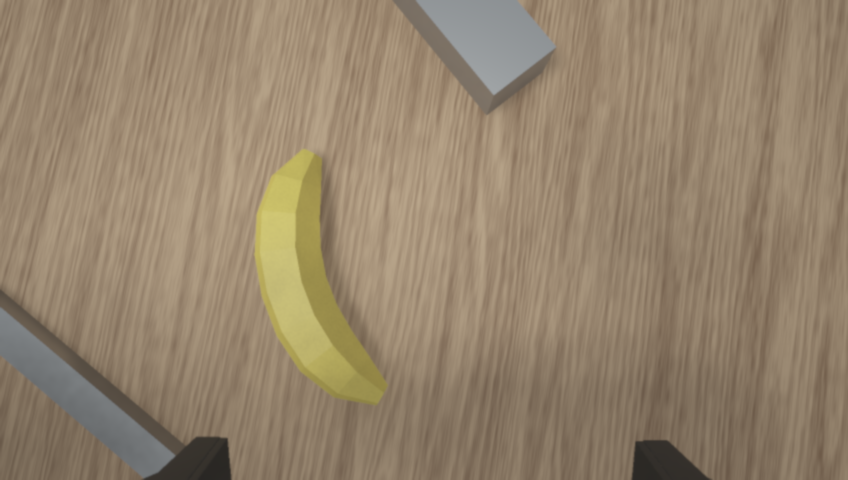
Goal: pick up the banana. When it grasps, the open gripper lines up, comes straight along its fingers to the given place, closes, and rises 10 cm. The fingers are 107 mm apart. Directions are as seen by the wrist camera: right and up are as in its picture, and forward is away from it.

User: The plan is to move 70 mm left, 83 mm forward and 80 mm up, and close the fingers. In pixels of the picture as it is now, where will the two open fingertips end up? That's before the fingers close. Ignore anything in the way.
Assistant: (159, 203) and (392, 203)

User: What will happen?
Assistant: It's held firmly, and lifts cleanly.
